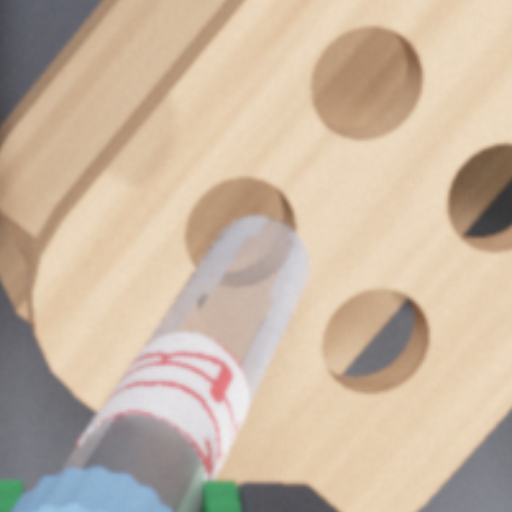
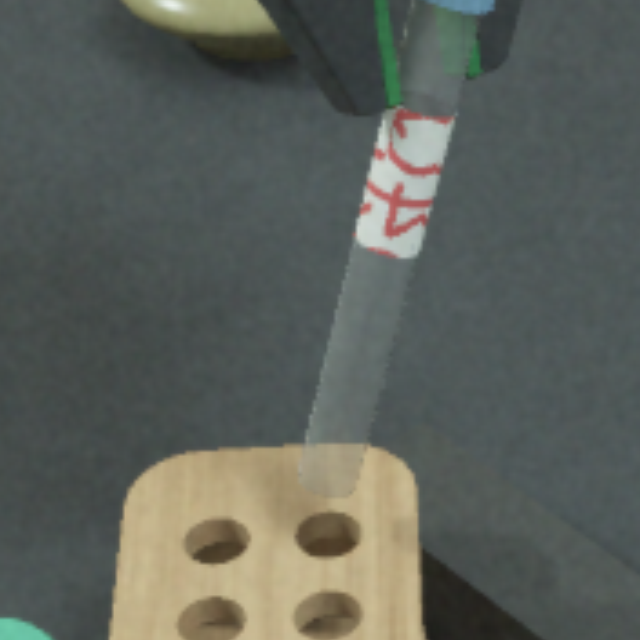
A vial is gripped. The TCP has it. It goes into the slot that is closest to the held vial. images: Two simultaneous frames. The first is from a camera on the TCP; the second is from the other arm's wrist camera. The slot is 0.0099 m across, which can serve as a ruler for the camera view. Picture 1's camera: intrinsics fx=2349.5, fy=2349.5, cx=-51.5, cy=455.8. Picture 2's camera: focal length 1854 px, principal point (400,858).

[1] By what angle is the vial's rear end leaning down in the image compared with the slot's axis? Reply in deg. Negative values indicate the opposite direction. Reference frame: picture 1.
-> -1
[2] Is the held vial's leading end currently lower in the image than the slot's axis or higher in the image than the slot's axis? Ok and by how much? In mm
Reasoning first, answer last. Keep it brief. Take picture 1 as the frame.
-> Tip at (259,263), slot at (240,232)
Gap along the axis ≈ 9.2 mm
Pushed straight in, it lands at (233,234)
Its miss has a component of 1.3 px down in the image
Scale that way ≈ 11.25 px/mm
Offset = 1.3 / 11.25 = 0.1 mm
Answer: 0.1 mm lower
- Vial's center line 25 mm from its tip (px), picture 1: (211,348)
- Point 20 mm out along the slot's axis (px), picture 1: (300,300)
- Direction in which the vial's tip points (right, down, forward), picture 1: [0.26, -0.32, 0.91]
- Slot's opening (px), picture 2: (328,534)
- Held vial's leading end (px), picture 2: (325,484)
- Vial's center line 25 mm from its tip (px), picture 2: (367,321)
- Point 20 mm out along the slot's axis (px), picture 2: (315,426)
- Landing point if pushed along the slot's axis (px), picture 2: (331,532)
